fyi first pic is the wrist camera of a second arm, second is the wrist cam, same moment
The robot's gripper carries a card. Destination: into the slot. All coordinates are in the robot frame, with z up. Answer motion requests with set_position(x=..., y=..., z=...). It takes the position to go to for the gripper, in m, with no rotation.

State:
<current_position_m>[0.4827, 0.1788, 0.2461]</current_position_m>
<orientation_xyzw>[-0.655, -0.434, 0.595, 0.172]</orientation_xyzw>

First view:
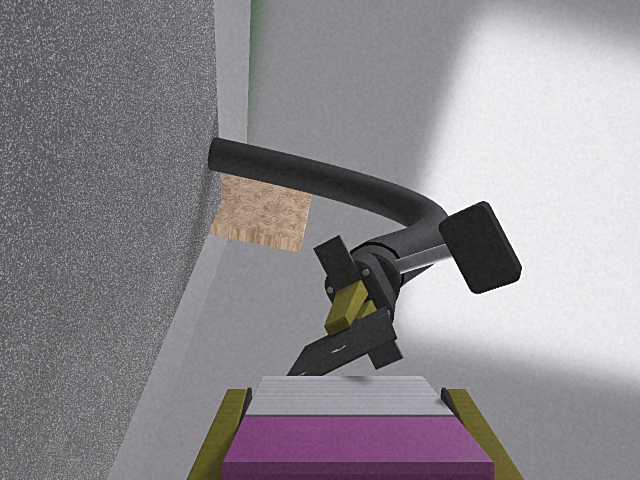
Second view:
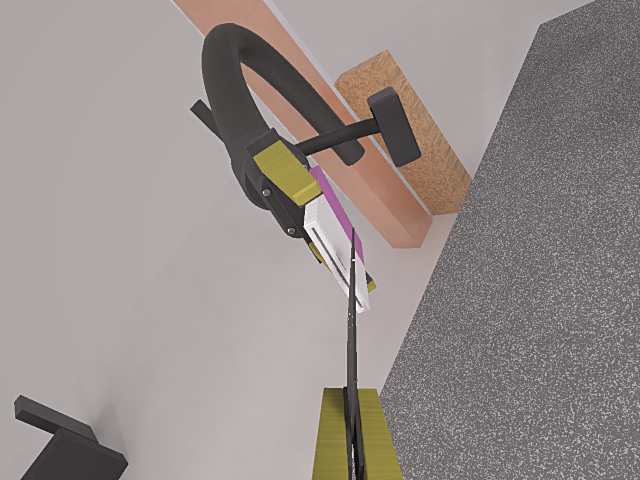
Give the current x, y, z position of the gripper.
[0.4827, 0.1788, 0.2461]
